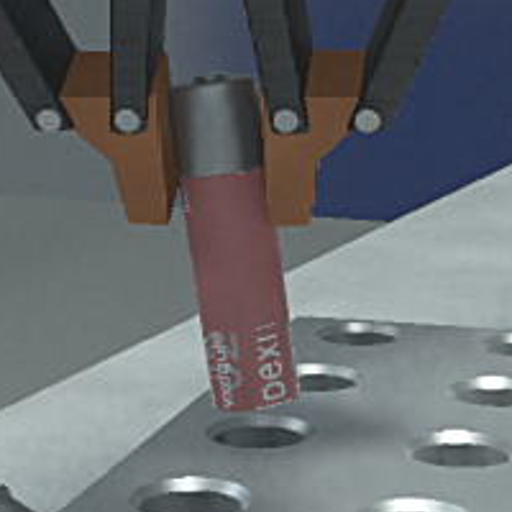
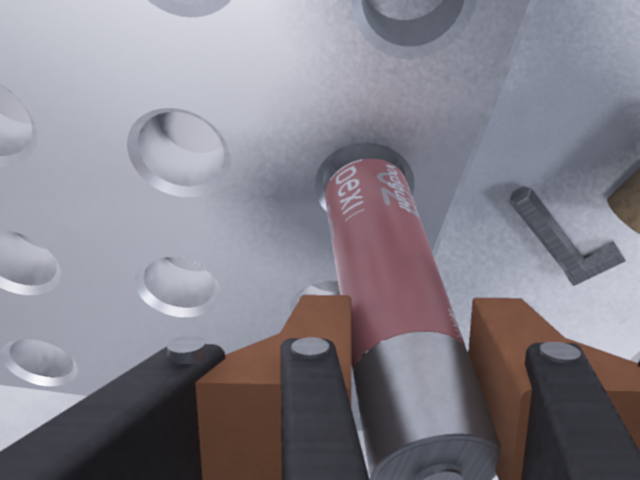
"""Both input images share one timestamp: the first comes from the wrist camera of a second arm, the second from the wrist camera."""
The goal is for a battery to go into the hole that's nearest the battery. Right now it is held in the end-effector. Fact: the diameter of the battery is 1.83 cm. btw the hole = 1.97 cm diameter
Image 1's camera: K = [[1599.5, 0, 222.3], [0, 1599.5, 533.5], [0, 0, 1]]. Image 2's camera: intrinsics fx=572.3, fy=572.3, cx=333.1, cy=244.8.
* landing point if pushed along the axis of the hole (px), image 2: [365, 173]
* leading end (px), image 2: [366, 193]
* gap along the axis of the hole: 8.1 mm
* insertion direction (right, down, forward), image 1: [0.02, 0.93, 0.37]
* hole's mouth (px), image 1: [259, 431]
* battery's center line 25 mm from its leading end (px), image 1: [239, 282]

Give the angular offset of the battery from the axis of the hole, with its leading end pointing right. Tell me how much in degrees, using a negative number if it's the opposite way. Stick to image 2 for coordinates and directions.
-8

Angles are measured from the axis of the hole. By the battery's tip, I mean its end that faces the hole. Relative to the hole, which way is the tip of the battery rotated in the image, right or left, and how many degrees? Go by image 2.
Left, 8 degrees

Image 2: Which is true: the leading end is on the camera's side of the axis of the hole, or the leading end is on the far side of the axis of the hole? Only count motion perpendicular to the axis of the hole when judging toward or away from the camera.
camera's side

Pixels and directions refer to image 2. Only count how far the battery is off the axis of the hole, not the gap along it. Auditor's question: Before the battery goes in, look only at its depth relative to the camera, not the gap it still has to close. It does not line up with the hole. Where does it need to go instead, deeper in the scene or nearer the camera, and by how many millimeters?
Deeper in the scene, 3.6 mm
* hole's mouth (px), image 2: [364, 186]
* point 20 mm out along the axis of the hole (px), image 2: [365, 240]
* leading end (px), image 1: [256, 399]
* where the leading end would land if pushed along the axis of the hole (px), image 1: [257, 436]
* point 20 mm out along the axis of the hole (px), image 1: [259, 339]
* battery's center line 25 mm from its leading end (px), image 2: [386, 270]

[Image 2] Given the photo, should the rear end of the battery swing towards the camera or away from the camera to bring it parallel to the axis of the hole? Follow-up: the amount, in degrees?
1 deg towards
